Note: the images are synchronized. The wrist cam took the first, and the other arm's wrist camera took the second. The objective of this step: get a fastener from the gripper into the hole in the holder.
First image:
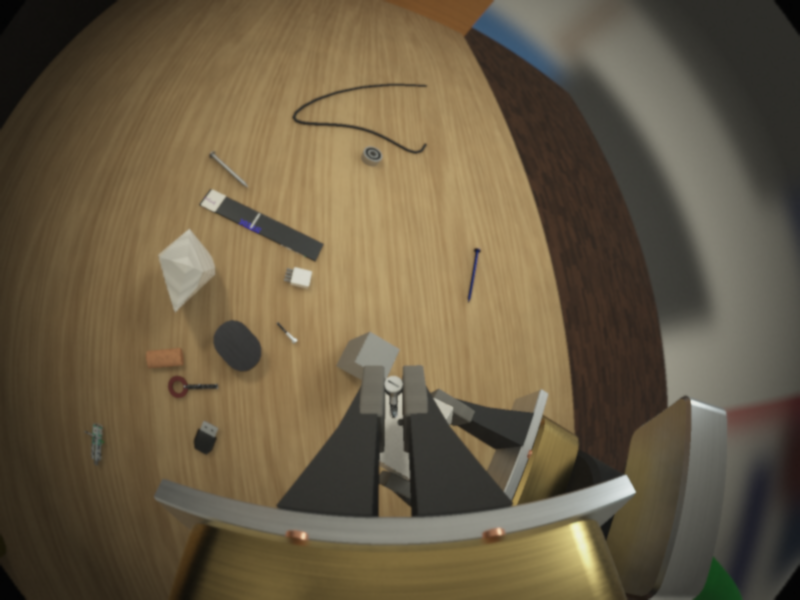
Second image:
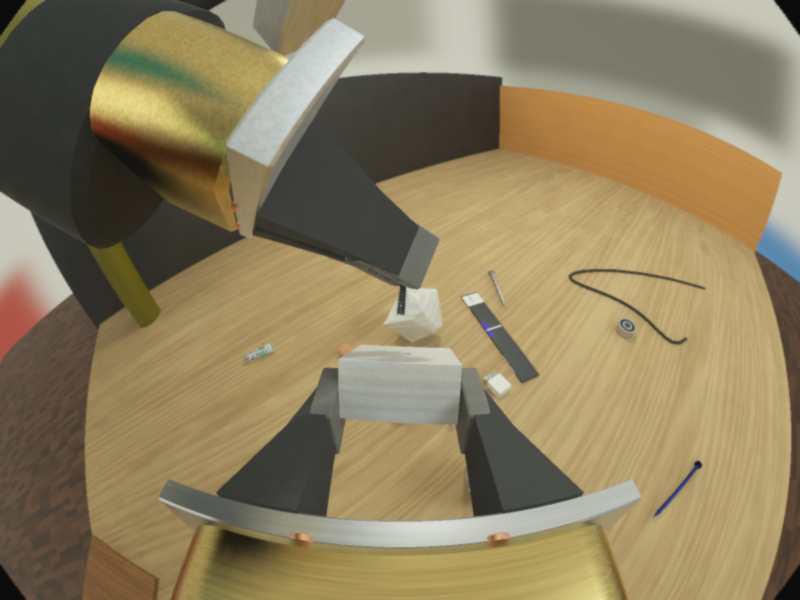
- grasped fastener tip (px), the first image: (393, 414)
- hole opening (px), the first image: (401, 422)
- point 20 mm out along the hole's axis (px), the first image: (394, 401)
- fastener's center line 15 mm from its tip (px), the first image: (393, 397)
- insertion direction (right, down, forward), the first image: [0.11, 0.69, 0.71]
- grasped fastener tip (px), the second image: (400, 314)
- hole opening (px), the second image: (406, 353)
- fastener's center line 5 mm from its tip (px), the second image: (402, 299)
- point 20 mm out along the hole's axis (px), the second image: (408, 290)
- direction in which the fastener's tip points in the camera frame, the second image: [-0.09, 0.99, 0.09]
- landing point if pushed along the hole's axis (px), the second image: (399, 353)
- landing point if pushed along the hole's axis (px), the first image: (397, 426)

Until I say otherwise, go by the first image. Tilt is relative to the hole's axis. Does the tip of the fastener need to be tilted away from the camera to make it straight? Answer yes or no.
no

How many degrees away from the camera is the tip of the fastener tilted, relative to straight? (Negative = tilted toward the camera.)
2°

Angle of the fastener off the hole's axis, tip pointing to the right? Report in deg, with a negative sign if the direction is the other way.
-7

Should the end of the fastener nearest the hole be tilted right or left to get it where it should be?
right

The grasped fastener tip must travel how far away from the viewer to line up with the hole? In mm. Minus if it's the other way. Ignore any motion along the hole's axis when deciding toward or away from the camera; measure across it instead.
1
